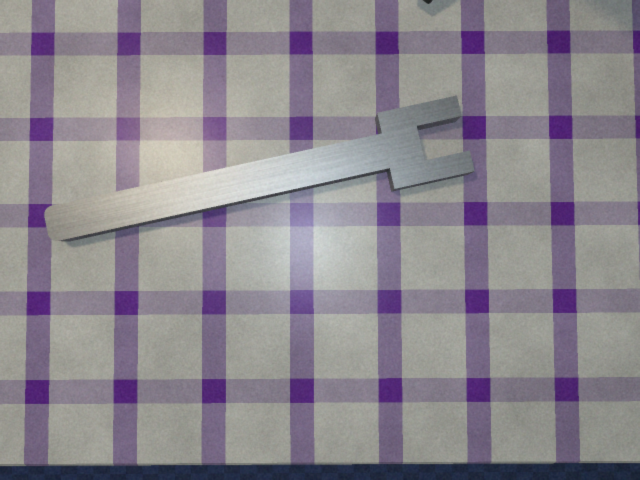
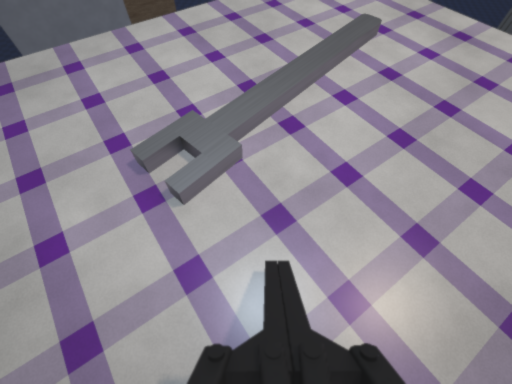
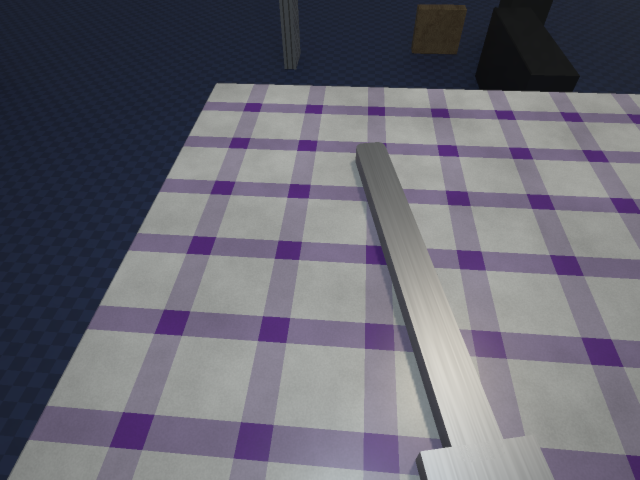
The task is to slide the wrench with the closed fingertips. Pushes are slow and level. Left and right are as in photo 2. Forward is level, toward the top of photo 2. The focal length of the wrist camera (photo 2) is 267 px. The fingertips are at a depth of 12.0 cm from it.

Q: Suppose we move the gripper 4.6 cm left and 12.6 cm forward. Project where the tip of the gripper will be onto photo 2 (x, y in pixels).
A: [204, 92]

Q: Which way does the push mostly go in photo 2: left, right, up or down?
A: up

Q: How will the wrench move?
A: It slides, and turns clockwise by about 20° (seen from above).
